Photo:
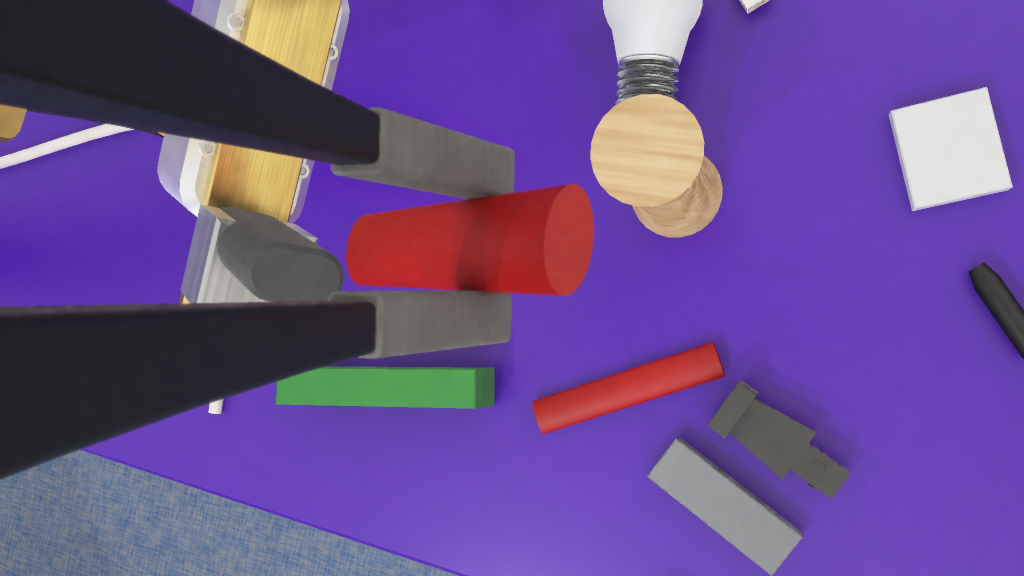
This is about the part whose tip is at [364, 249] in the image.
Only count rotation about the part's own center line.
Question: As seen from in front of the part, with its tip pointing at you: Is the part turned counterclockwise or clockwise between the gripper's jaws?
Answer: counterclockwise

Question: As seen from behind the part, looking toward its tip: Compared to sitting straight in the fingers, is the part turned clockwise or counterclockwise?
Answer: clockwise

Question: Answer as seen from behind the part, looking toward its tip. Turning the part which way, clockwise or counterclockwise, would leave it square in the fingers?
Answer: counterclockwise
